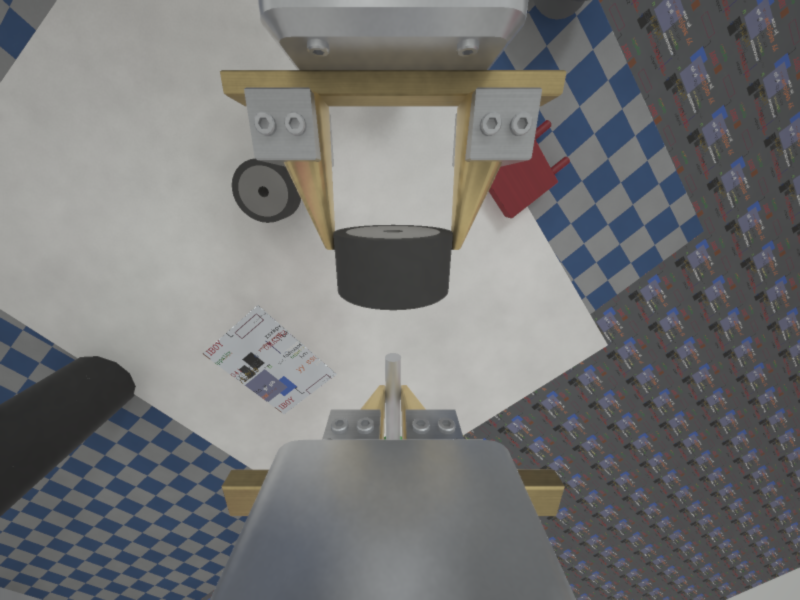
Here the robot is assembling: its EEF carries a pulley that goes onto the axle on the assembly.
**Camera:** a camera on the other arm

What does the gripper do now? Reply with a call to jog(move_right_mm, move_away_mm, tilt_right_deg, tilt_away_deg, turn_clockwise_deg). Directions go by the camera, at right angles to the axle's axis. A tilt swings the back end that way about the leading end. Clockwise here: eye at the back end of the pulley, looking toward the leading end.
jog(0.0, 0.0, 0, 0, 0)
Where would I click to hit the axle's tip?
x=393, y=357
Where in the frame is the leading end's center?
x=393, y=289
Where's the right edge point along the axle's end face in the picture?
x=401, y=357
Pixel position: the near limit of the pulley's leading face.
x=393, y=311
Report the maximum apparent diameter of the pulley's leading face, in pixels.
110 px
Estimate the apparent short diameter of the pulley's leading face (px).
36 px
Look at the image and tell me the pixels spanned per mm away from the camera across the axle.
1.3
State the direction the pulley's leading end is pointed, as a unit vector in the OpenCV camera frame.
[0.00, 0.94, 0.35]
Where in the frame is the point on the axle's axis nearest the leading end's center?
x=393, y=289
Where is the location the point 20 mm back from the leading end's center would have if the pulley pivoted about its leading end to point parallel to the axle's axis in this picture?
x=393, y=236
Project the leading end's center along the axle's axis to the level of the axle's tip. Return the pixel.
x=393, y=357
